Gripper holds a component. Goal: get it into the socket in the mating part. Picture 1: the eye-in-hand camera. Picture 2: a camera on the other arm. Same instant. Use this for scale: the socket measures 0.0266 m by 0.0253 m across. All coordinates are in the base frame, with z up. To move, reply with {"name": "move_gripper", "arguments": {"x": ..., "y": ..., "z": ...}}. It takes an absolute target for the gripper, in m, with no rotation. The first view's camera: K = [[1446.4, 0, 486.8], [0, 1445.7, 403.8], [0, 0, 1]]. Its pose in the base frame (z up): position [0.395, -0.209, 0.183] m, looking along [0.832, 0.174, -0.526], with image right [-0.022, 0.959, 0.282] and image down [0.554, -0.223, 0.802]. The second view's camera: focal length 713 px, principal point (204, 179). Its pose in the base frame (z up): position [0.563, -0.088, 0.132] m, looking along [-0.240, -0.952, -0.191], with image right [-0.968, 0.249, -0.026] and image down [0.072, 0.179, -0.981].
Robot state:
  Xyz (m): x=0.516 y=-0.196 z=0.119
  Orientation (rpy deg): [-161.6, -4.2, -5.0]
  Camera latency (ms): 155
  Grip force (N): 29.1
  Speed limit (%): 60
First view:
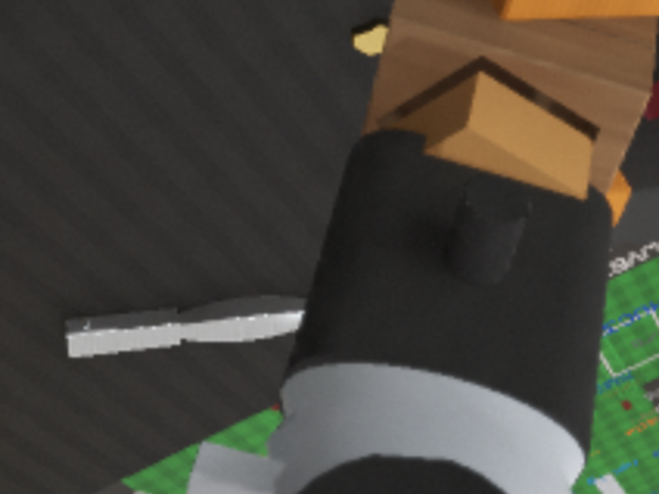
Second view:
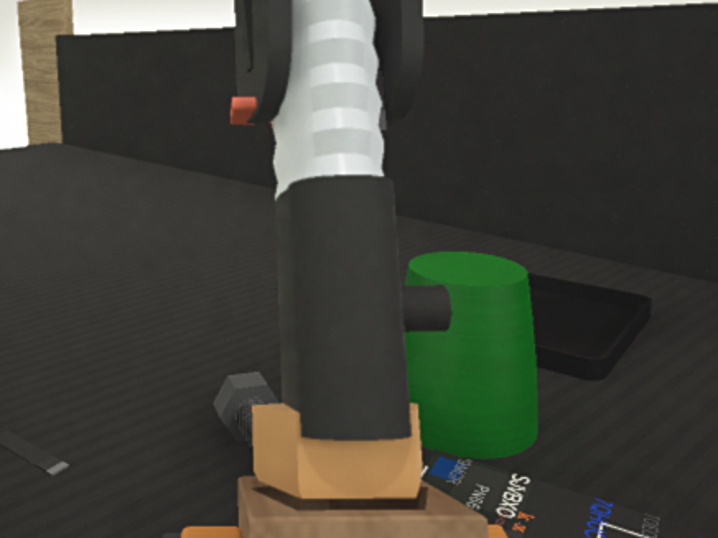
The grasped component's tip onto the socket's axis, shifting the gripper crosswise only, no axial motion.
{"name": "move_gripper", "arguments": {"x": 0.516, "y": -0.196, "z": 0.119}}
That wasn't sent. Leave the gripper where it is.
{"name": "move_gripper", "arguments": {"x": 0.516, "y": -0.196, "z": 0.119}}
